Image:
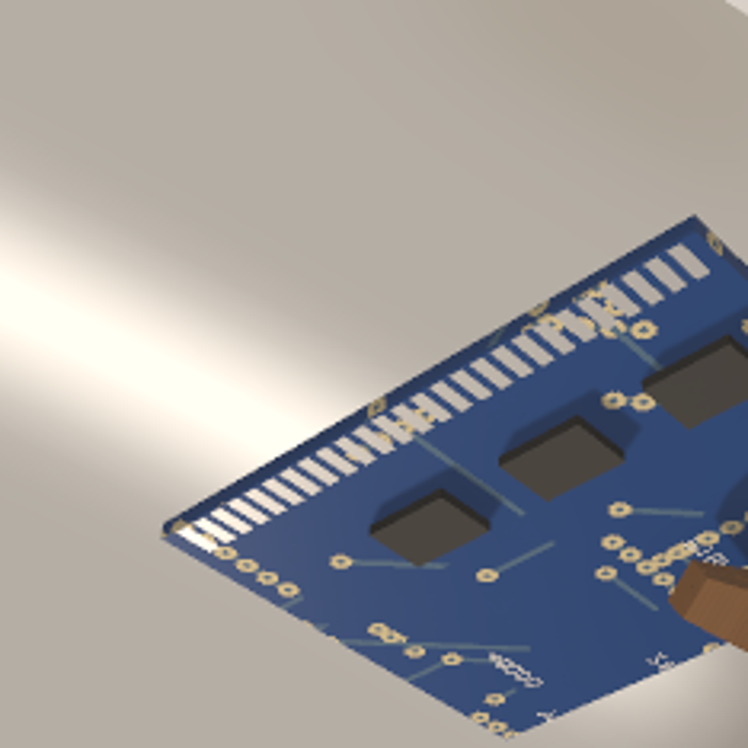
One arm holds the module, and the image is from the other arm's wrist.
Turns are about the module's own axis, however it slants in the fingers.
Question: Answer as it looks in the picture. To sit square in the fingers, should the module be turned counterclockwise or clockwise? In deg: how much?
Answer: Counterclockwise, 30 degrees
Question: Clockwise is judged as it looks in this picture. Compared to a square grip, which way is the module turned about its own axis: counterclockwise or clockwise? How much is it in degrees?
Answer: Clockwise, 30 degrees
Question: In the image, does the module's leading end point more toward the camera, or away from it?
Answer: Toward
